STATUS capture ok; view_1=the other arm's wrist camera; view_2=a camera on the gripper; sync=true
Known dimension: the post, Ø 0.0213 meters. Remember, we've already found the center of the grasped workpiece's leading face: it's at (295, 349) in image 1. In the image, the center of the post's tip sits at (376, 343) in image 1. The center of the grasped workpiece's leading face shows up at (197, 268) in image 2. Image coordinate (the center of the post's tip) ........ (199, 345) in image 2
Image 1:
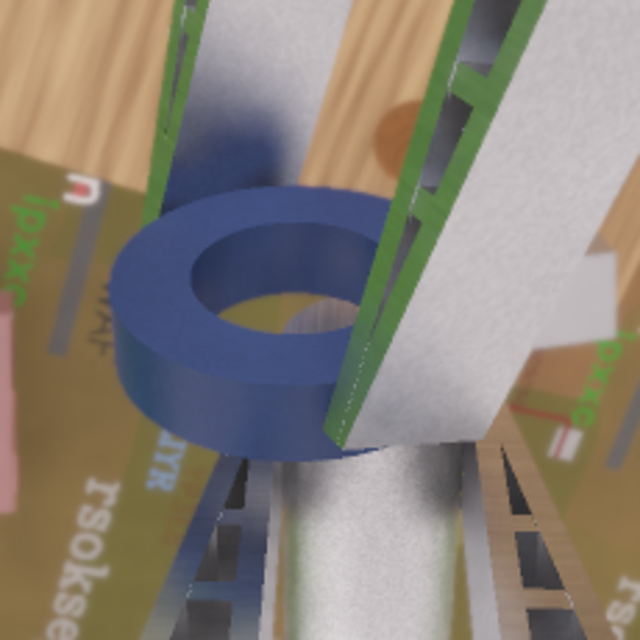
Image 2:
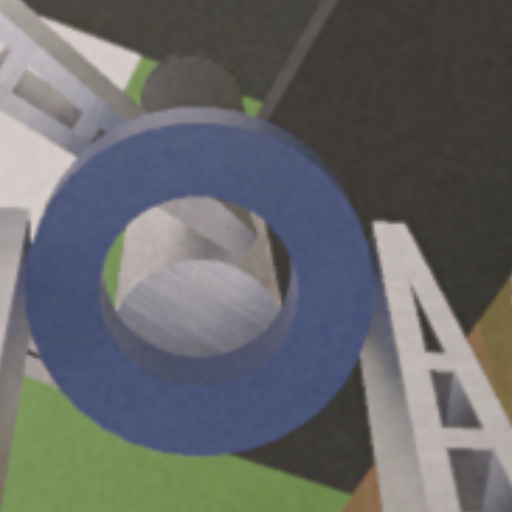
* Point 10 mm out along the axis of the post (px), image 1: (378, 266)
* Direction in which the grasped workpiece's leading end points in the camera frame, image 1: [0.00, 0.84, 0.54]
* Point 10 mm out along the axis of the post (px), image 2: (200, 375)
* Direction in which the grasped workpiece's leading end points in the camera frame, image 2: [0.03, -0.18, 0.98]
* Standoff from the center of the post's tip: 3.3 mm
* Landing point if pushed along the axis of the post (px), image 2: (197, 260)
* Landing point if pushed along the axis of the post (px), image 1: (295, 373)
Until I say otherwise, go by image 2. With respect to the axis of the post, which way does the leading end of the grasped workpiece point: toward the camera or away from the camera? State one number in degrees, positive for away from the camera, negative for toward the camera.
0
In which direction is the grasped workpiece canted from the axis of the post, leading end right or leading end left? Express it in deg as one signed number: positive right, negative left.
0
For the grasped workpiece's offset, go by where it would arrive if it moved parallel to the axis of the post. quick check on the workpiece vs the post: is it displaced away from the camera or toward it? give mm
toward the camera, 10.6 mm
